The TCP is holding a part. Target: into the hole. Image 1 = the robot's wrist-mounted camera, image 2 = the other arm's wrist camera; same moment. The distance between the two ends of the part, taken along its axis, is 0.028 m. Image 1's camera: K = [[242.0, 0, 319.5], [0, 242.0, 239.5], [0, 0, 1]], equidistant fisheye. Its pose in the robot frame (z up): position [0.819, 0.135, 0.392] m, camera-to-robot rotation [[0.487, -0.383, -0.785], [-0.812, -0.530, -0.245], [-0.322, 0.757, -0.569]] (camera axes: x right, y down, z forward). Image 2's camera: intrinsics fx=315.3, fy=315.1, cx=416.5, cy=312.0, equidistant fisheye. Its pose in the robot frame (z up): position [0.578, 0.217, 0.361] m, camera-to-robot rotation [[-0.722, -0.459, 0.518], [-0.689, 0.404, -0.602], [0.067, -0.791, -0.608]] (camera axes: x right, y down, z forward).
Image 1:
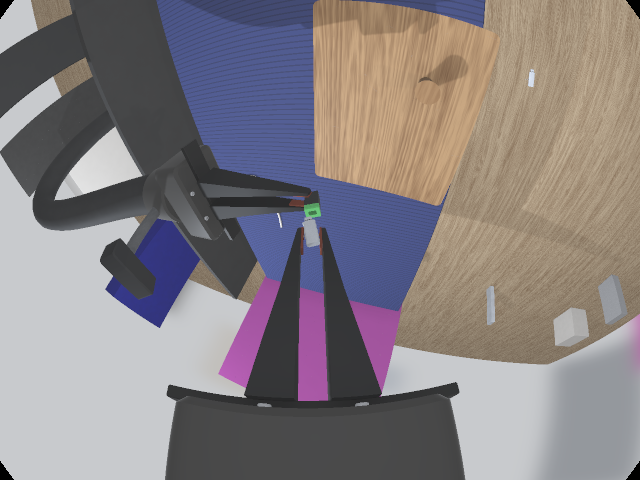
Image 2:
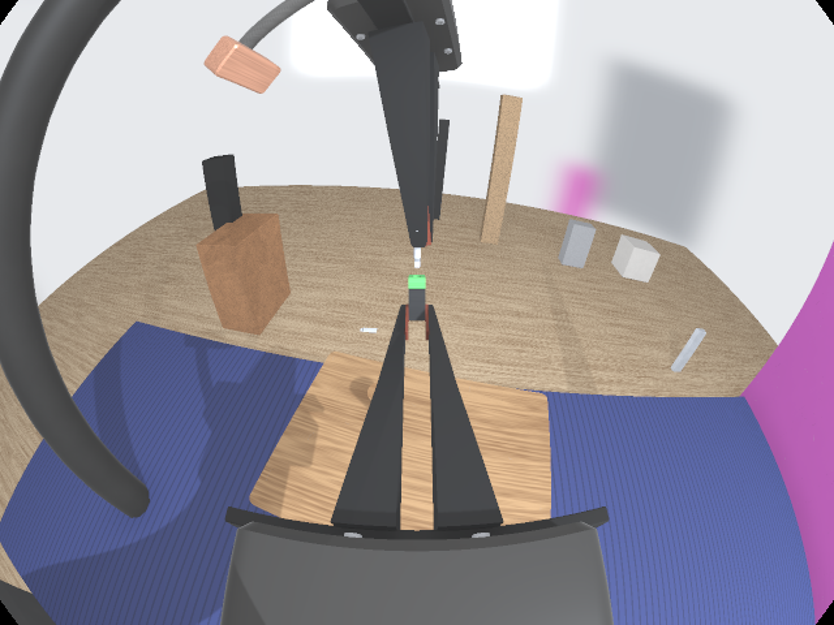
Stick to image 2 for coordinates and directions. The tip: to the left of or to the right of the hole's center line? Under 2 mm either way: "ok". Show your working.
Tip at [417, 267], hole at [417, 276]
Gap along the axis ≈ 5.4 mm
Pushed straight in, it lands at [417, 277]
Its miss has a component of 0.1 px right
Scale that way ≈ 1.83 px/mm
Offset = 0.1 / 1.83 = 0.1 mm
Answer: ok

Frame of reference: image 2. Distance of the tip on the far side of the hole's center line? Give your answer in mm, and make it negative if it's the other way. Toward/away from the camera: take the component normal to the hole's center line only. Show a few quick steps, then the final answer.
Image 2: tip at [417, 267], hole at [417, 276]
Image 1: tip at [308, 218], hole at [312, 213]
Let g be the gap along the axis, d the offset away from image 2's camera, and s the offset to the right in image 2
s ≈ 0.1 mm
In image 2 it looks 4.8 mm out along the axis: 0.99 g + 0.15 d = 4.8
In image 1 it looks -3.6 mm across the axis (right is positive): 0.98 d + 0.18 s = -3.6
Solving: g = 5.4 mm, d = -3.7 mm
Answer: -3.7
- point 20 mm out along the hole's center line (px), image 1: [313, 230]
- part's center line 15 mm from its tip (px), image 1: [310, 231]
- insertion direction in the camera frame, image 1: [-0.04, -0.70, 0.71]
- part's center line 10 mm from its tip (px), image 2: [417, 248]
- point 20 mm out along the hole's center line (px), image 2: [417, 240]
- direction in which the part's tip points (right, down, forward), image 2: [-0.01, 0.99, 0.14]
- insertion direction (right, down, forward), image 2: [0.00, 0.96, 0.26]
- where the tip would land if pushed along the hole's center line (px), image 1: [308, 213]
